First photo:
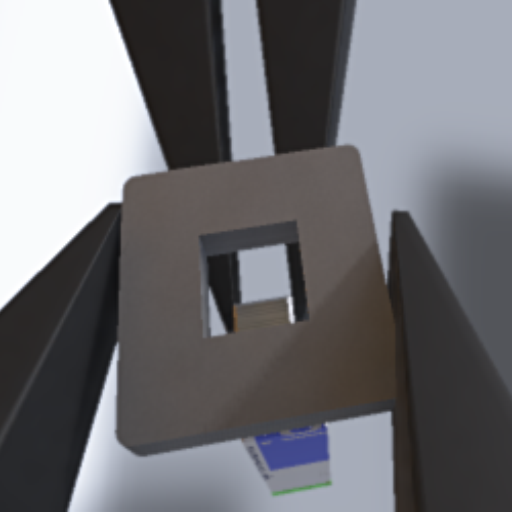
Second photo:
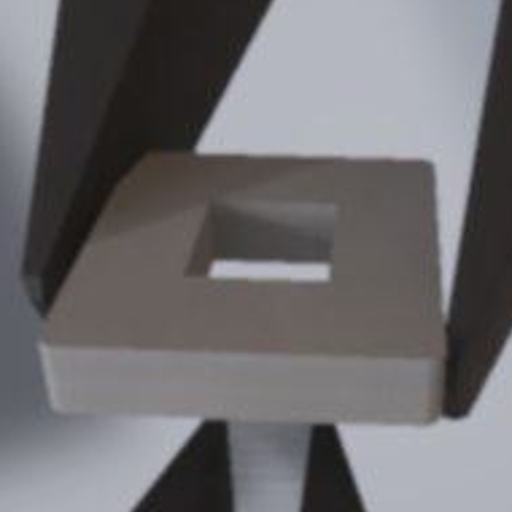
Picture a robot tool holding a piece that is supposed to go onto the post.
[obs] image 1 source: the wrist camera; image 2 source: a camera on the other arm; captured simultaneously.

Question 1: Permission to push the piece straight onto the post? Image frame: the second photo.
Yes. It's lined up and straight, so slide it straight on.
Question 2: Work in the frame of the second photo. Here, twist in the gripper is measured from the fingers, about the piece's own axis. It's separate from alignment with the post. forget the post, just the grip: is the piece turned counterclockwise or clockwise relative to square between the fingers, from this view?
counterclockwise
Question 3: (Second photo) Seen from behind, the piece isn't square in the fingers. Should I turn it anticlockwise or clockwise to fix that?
clockwise
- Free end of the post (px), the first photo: [264, 328]
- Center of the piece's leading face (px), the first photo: [257, 295]
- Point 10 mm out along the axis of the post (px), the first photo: [259, 310]
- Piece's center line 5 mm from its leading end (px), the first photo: [254, 284]
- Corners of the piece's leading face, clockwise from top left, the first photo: [134, 200], [357, 167], [405, 409], [130, 459]
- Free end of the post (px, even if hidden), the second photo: [273, 372]
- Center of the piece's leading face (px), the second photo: [267, 300]
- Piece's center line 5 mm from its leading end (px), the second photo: [265, 265]
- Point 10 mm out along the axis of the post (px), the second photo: [270, 307]
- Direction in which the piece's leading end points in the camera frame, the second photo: [-0.01, 0.87, 0.49]
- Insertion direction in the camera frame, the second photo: [0.00, 0.87, 0.49]
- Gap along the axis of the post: 12 mm
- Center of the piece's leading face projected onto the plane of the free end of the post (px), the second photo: [272, 381]
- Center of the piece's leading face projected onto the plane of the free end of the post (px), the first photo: [263, 319]
